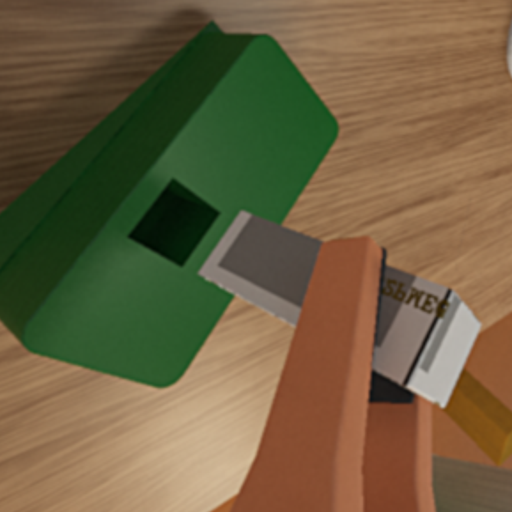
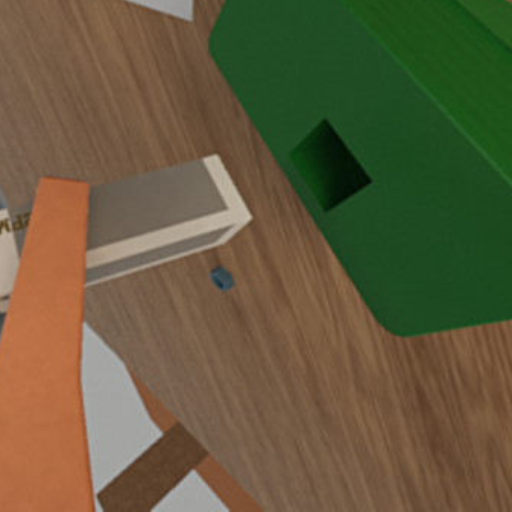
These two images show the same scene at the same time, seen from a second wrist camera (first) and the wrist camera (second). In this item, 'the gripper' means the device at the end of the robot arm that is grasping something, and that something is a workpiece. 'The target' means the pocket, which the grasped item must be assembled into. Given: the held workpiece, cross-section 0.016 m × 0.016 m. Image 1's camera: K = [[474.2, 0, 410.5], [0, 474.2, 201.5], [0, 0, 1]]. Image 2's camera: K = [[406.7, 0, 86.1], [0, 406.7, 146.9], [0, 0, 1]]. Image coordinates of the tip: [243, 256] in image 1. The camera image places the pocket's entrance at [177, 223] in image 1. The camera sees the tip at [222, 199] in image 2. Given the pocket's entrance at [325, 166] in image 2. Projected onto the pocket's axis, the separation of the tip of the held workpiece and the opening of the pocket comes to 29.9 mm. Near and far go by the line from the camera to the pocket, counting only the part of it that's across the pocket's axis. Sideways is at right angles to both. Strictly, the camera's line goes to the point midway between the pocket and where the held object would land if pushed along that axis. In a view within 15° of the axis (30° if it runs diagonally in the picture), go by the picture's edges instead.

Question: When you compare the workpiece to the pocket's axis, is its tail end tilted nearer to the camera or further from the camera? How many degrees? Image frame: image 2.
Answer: 0°
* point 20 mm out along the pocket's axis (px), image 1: [221, 243]
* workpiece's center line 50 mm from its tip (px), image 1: [419, 338]
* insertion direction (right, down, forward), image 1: [-0.81, -0.22, 0.55]
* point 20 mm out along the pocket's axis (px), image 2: [257, 185]
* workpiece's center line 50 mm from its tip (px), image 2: [12, 260]
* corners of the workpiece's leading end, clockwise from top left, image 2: [218, 154], [253, 218], [225, 242], [196, 185]
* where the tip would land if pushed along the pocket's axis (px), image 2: [325, 170]
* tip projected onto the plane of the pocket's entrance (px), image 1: [174, 225]
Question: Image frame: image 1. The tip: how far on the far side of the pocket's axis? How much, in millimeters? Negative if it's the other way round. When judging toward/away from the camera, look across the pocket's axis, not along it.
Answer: -0.7
